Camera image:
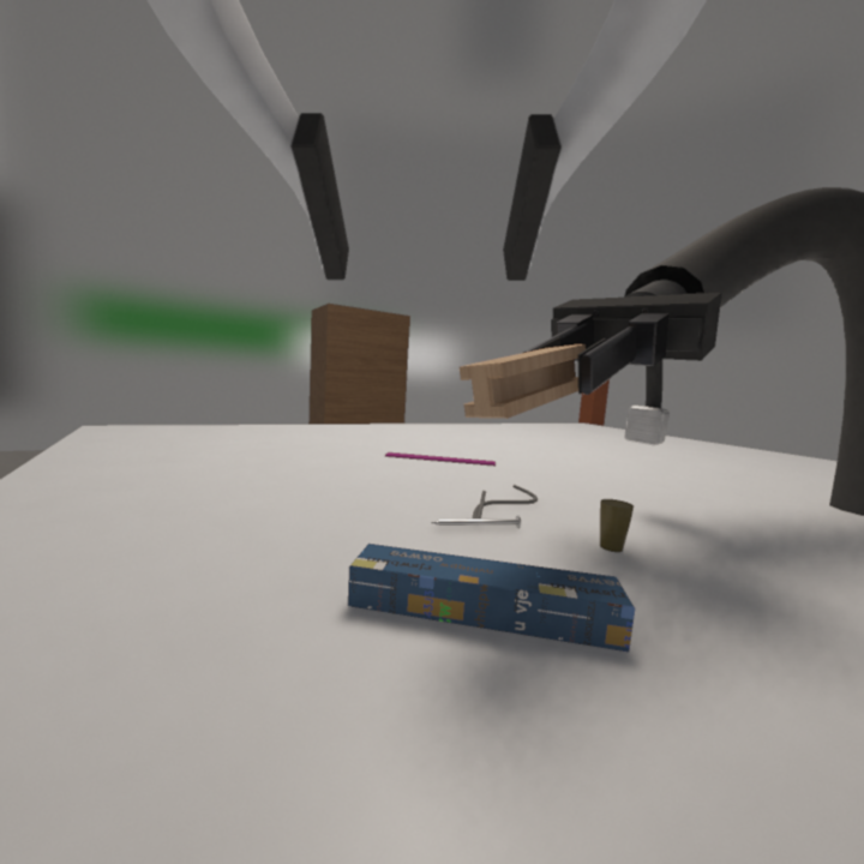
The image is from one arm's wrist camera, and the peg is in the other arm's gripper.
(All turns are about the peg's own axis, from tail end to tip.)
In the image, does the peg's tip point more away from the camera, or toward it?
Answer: toward
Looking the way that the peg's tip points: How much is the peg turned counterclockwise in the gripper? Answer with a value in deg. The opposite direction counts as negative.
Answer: -8
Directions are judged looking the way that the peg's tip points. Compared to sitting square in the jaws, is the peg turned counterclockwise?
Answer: no
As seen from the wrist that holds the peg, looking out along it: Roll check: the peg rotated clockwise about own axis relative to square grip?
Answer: yes
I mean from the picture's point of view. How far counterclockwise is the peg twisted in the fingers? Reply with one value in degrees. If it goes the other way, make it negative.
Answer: 8
